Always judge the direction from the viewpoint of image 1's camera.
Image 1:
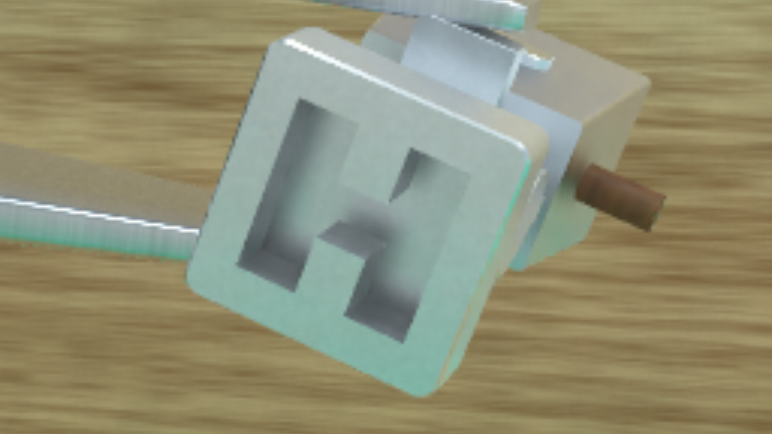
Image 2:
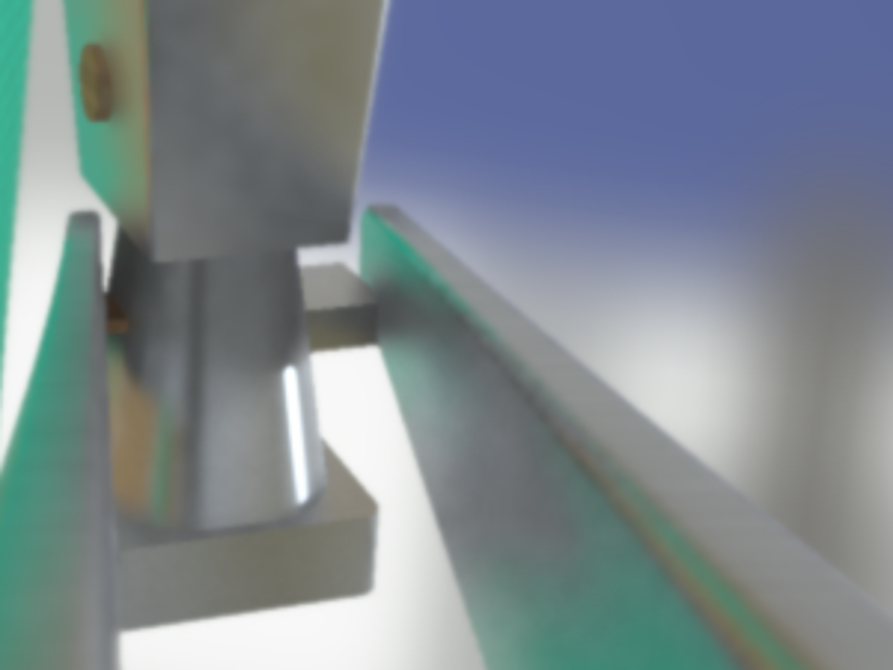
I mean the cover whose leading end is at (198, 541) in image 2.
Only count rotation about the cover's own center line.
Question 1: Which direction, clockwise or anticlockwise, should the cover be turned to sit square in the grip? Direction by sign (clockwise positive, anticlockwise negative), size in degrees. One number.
-14
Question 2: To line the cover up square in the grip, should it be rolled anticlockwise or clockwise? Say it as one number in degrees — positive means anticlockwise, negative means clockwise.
14
